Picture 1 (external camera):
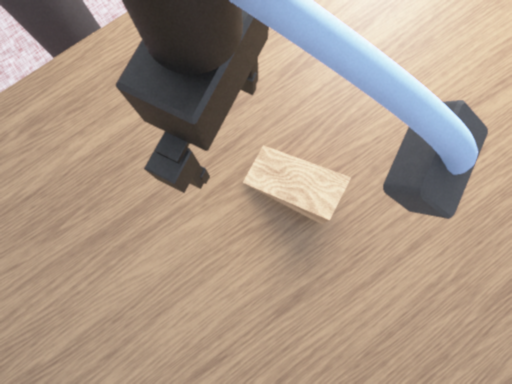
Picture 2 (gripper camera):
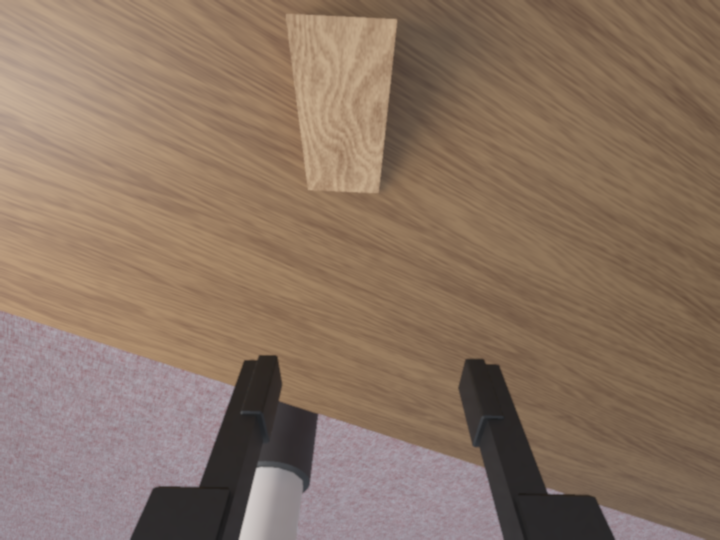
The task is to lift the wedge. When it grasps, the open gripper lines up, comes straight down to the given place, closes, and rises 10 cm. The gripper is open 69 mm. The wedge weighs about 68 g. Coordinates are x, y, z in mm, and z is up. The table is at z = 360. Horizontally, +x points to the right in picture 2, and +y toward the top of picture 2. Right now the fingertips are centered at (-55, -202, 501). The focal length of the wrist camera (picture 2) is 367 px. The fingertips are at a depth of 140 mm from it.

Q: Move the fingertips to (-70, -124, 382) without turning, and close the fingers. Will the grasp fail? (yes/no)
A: no

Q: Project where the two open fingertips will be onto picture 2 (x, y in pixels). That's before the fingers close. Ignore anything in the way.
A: (279, 94) and (409, 95)

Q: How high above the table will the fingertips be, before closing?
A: 22 mm

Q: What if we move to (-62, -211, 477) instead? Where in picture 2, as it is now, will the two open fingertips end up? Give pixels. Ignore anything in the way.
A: (279, 340) and (431, 342)

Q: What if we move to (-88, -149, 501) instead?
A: (150, 252) and (378, 256)

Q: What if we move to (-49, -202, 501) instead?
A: (296, 370) and (477, 373)

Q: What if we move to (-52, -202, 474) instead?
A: (300, 320) and (455, 323)

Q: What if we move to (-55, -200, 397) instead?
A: (313, 233) and (425, 235)

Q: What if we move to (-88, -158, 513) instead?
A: (141, 300) and (379, 304)

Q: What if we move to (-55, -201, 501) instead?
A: (282, 368) and (464, 371)

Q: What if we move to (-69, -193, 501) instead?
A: (240, 354) and (427, 357)
